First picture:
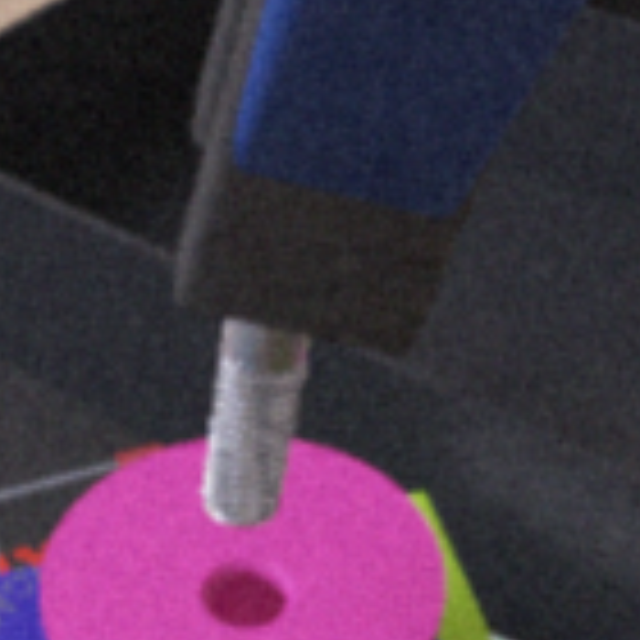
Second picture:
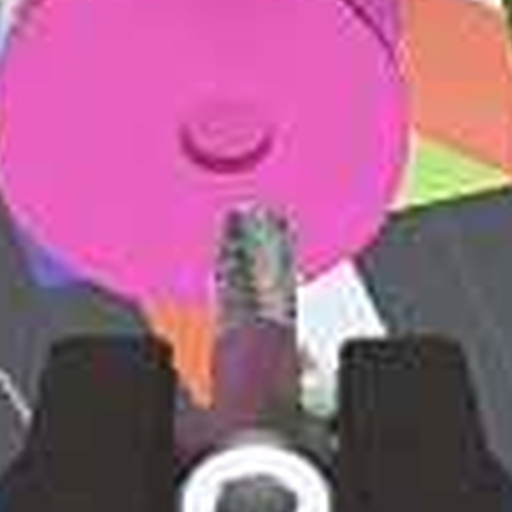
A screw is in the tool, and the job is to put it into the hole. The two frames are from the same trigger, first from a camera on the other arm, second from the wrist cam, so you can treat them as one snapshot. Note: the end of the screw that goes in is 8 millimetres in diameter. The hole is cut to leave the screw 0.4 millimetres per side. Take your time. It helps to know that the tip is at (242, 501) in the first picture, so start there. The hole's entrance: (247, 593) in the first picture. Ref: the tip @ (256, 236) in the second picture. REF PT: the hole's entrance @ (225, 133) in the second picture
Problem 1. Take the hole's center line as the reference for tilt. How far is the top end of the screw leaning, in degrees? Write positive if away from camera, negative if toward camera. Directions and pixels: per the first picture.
-2°
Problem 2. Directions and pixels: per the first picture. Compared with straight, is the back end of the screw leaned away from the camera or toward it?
Toward the camera
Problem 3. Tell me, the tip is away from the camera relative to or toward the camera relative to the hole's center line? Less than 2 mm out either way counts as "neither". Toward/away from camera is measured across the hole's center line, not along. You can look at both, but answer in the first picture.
toward
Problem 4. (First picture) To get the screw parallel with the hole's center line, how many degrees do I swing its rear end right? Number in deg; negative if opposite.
-7
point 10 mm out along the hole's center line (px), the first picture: (245, 529)
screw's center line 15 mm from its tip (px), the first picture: (258, 392)
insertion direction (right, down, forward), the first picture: [0.01, 0.73, 0.68]
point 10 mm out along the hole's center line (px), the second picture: (220, 188)
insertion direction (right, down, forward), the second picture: [0.03, -0.48, 0.87]
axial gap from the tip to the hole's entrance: 17.8 mm
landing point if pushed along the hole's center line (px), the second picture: (261, 134)
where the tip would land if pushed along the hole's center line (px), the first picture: (246, 619)
